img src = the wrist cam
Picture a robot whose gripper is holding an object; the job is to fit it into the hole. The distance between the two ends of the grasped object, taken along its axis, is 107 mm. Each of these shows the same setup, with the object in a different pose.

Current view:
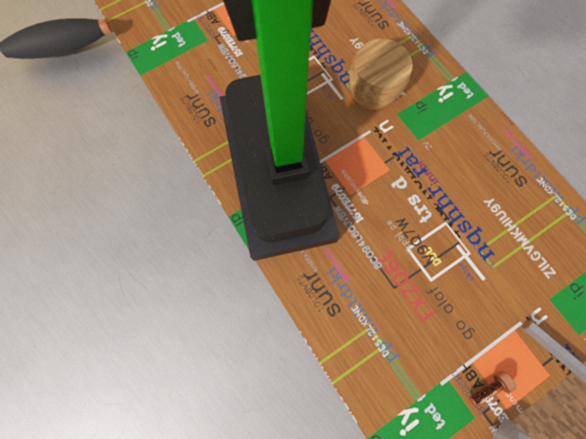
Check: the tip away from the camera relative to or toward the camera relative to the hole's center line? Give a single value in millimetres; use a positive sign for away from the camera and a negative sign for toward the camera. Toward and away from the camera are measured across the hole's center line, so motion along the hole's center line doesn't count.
0.0

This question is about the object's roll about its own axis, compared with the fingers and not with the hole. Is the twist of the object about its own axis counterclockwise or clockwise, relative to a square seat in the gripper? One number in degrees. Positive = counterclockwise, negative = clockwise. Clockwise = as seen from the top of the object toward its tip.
0

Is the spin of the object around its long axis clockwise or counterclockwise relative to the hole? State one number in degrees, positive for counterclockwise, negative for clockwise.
0

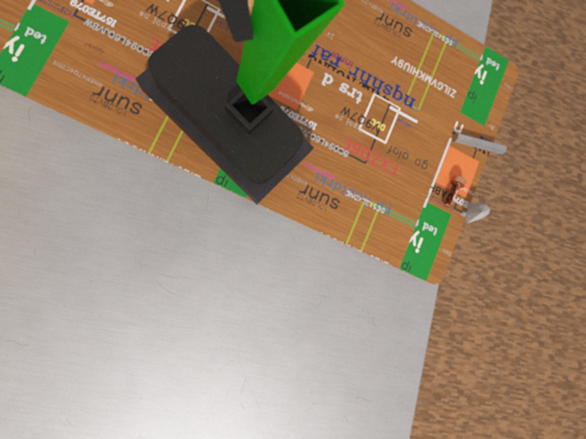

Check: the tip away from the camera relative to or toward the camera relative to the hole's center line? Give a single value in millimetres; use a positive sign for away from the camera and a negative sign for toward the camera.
1.6

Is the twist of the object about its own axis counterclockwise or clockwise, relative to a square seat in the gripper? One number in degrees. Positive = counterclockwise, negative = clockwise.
22

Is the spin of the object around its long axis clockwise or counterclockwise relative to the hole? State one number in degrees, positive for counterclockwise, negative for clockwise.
-9

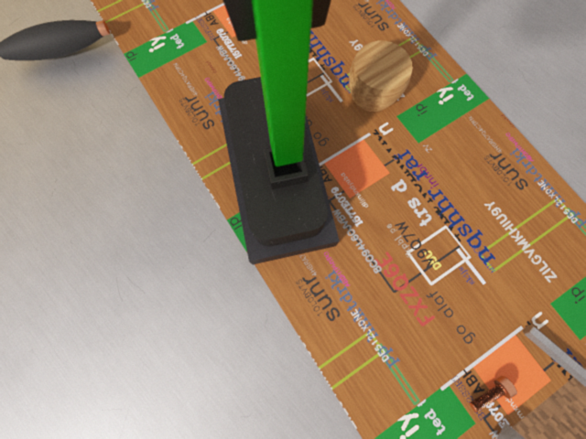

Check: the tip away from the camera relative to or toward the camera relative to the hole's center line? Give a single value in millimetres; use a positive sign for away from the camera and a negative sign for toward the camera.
2.6

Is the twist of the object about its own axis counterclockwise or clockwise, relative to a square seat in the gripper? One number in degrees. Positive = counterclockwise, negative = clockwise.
0

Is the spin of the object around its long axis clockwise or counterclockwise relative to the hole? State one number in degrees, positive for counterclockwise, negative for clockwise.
0

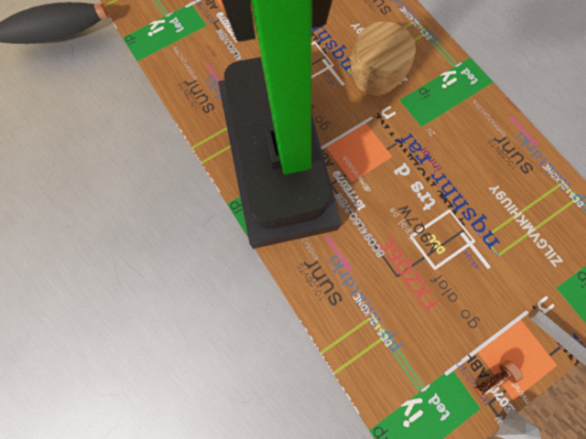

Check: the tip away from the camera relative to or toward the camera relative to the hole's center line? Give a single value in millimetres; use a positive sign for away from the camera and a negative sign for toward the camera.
-11.9

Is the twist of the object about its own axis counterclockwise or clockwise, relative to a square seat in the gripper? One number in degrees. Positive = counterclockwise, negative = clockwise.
0

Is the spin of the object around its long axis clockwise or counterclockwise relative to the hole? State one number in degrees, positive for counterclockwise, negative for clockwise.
0

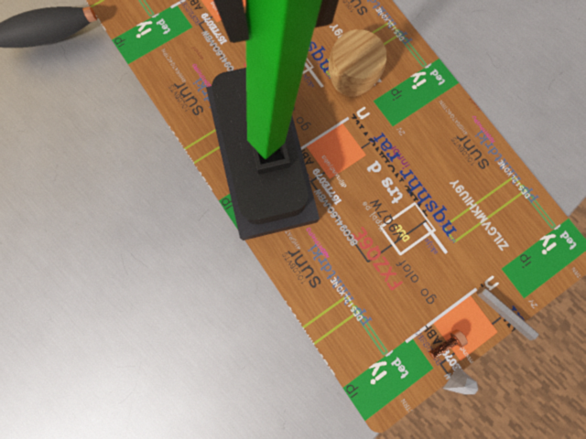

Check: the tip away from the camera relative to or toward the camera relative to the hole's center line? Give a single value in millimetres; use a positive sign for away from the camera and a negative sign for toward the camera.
-5.0

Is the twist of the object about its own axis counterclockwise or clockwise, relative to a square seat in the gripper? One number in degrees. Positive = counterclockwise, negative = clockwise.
31

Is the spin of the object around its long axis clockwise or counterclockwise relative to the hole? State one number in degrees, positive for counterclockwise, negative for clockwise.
29

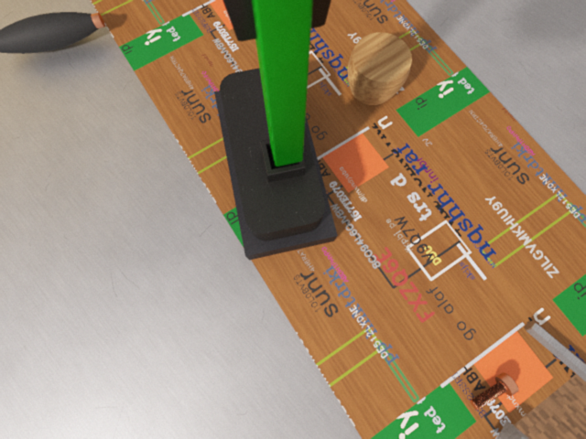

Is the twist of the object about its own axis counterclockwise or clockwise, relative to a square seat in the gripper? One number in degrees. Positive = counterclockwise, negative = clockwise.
0

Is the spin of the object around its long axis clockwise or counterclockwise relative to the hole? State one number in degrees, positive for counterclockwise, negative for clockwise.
0

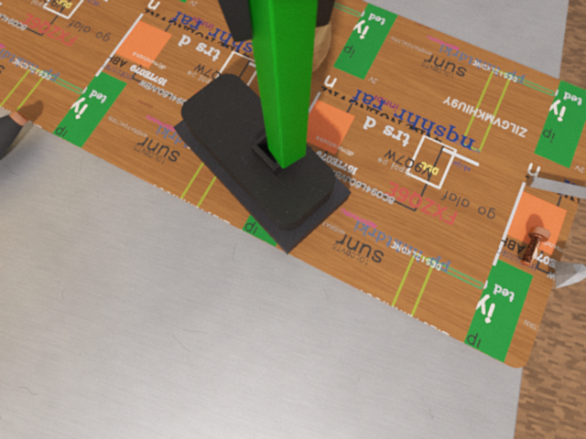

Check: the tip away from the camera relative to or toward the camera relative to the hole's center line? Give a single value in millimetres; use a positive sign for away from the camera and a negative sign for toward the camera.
-8.8

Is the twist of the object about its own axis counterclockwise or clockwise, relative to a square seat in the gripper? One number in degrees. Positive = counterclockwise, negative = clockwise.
21

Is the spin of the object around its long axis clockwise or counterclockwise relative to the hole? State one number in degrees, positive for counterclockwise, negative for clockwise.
-9

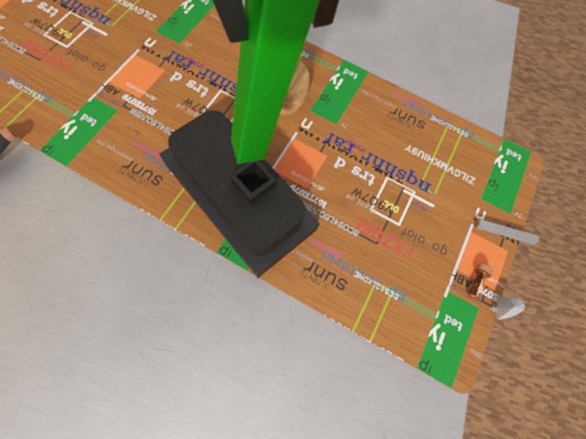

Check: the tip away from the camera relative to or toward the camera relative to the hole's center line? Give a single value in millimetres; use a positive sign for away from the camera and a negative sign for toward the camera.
-0.5

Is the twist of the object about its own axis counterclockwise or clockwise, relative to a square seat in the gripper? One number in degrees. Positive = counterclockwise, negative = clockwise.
4

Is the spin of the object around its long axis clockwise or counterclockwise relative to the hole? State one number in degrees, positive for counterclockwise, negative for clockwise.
-23
